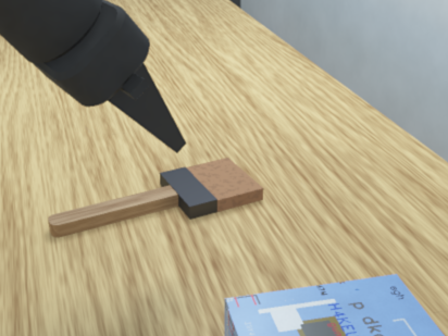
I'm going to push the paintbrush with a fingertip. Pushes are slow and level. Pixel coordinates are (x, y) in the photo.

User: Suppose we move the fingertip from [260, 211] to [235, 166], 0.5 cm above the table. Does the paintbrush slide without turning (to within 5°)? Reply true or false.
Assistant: false
